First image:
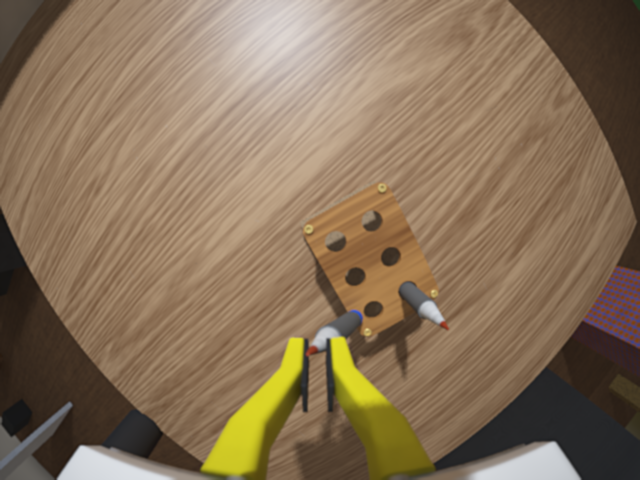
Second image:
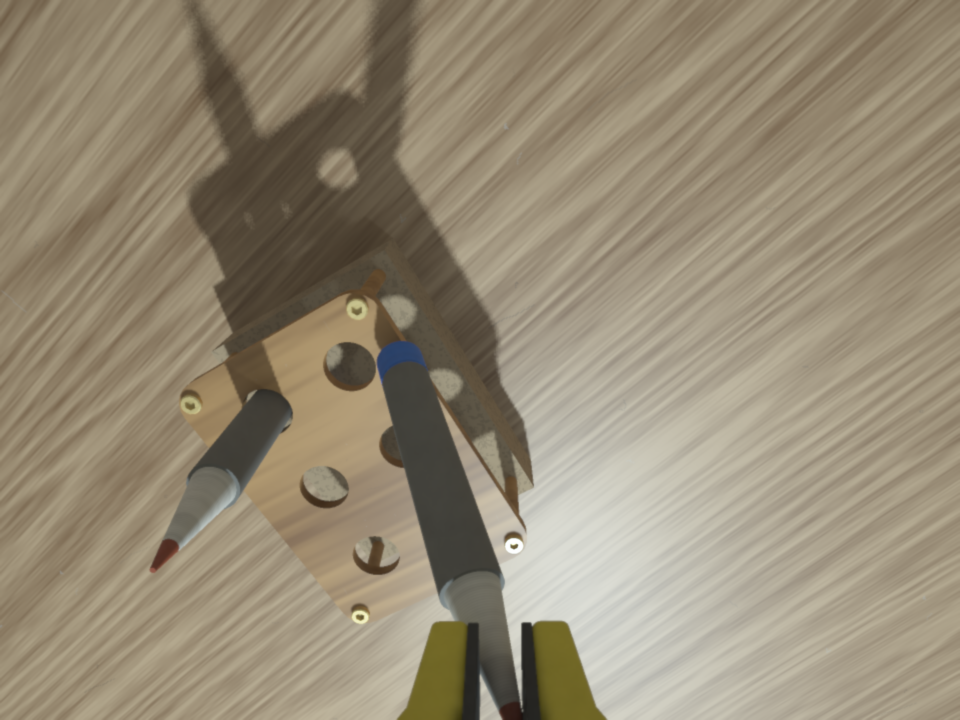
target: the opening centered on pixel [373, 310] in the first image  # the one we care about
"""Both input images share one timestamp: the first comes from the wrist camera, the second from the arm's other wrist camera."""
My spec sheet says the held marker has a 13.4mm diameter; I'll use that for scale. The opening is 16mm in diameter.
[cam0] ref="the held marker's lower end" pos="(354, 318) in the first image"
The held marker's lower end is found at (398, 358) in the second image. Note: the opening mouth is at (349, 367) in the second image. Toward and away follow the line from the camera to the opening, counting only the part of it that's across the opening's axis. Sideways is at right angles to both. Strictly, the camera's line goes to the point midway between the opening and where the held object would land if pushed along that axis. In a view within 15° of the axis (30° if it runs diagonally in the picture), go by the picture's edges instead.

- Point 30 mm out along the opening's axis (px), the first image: (382, 325)
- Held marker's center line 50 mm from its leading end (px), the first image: (340, 329)
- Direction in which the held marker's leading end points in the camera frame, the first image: [0.31, 0.16, 0.94]
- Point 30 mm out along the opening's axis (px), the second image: (326, 410)
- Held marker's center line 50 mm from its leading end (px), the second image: (437, 480)
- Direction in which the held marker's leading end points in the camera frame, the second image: [-0.27, -0.57, 0.77]
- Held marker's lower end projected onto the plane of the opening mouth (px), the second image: (400, 353)
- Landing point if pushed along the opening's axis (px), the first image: (353, 316)

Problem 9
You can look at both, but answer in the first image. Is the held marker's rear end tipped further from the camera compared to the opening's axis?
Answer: No

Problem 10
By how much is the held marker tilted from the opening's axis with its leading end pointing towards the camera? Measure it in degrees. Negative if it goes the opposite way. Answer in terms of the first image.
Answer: -20.7

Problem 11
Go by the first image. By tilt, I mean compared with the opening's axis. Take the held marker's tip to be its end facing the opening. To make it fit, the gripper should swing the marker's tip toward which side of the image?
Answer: Left

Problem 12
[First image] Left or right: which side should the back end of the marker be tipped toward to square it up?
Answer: Right

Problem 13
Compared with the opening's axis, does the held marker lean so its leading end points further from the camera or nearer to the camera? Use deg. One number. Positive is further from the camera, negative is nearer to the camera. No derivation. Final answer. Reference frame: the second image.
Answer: -6.1

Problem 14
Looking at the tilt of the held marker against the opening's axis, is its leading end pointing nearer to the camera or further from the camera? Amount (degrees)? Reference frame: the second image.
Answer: Nearer, 6.1°
